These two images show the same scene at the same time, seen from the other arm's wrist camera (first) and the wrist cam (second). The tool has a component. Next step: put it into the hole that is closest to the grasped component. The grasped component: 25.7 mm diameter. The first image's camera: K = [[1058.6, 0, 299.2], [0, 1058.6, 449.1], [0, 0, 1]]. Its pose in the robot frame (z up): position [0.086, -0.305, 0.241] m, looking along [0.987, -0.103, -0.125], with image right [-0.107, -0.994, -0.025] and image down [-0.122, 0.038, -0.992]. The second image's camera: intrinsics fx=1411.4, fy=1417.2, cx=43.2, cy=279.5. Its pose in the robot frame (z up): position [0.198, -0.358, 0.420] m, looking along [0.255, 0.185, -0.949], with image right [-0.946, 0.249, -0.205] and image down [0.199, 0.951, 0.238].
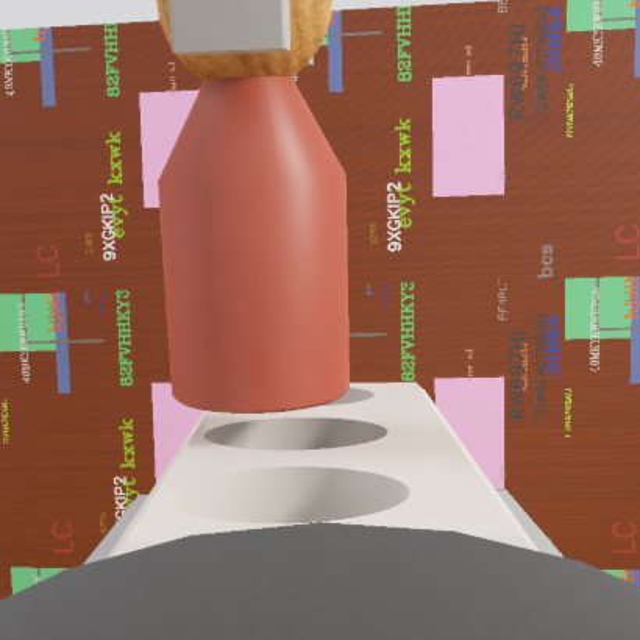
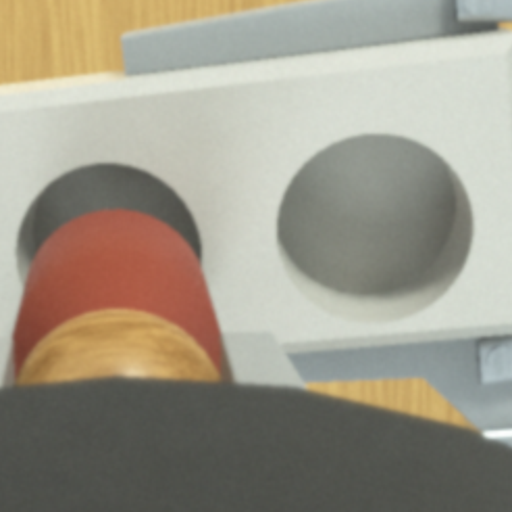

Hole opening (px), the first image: (296, 432)
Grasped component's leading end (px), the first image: (261, 392)
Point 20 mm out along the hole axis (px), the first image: (293, 295)
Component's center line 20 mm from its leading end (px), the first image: (255, 252)
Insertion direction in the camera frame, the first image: [0.02, 0.98, 0.19]
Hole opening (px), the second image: (108, 256)
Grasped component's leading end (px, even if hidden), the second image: (115, 299)
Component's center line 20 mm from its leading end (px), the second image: (116, 336)
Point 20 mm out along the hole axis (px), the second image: (93, 288)
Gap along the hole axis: 6.2 mm
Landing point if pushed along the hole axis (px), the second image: (119, 288)
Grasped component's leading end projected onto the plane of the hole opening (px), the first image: (262, 434)
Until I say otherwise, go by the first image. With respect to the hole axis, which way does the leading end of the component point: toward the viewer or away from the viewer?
Away
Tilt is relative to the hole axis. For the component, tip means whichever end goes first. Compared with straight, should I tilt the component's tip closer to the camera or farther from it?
Closer to the camera.
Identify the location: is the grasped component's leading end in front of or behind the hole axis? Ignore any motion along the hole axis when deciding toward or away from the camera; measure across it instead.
In front
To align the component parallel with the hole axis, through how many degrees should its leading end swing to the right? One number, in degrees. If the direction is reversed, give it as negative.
-1
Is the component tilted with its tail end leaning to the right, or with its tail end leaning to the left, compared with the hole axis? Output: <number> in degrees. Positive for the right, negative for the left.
-1
